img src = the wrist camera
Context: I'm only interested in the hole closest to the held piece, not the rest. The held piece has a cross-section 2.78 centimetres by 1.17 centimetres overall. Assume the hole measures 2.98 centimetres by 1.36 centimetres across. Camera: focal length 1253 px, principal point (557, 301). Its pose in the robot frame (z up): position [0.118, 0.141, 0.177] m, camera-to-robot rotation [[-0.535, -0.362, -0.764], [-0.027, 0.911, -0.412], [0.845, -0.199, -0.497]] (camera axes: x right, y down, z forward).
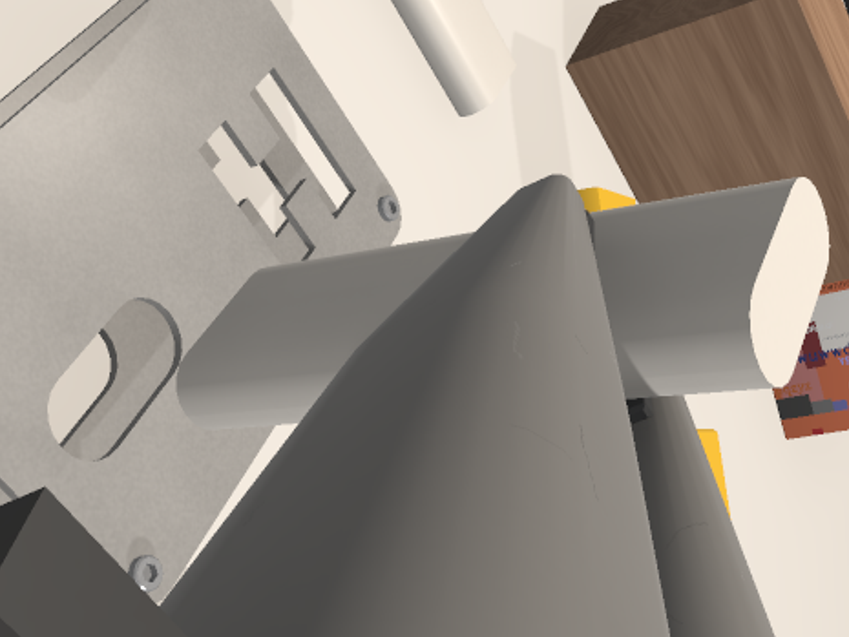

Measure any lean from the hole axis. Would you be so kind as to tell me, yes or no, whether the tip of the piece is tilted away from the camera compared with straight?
Yes
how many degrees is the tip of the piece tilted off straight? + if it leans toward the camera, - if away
-3°
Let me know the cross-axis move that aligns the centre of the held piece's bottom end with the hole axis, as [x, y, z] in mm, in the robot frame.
[-0.5, -0.3, 0.0]
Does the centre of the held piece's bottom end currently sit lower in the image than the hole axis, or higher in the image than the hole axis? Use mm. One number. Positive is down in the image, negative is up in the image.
0
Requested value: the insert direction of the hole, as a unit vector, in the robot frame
[0.00, 0.00, -1.00]
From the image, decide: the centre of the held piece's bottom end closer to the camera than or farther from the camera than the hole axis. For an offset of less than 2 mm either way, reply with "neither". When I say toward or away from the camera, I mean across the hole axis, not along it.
neither
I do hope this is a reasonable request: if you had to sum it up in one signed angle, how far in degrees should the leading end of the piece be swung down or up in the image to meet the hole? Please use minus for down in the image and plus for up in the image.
-5°
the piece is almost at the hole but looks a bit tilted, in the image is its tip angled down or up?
its tip is angled up.
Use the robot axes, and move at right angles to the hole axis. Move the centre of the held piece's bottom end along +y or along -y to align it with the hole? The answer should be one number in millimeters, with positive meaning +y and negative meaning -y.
0
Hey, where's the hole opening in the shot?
(119, 376)
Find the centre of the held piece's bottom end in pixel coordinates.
(242, 345)
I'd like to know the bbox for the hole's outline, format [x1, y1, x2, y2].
[48, 298, 181, 461]
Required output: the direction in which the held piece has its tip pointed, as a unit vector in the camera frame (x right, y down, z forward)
[-0.84, 0.11, 0.53]
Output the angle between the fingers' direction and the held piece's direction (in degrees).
68
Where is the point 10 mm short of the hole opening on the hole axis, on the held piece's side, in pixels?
(165, 364)
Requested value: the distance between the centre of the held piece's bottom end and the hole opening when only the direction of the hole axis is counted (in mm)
26
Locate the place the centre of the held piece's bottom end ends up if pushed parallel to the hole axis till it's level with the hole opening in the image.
(116, 377)
